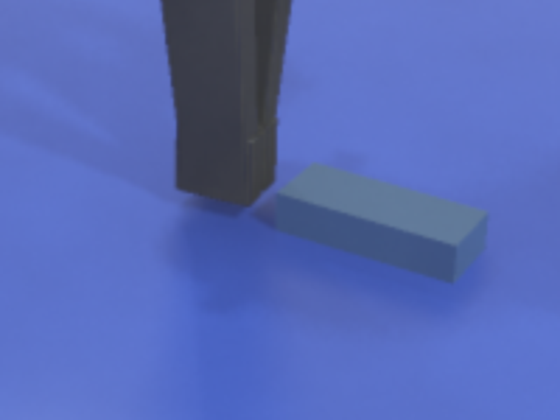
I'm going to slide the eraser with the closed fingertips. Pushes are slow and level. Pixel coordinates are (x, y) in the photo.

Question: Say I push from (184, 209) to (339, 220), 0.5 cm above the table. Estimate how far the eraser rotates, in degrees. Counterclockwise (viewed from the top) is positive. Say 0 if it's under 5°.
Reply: 0
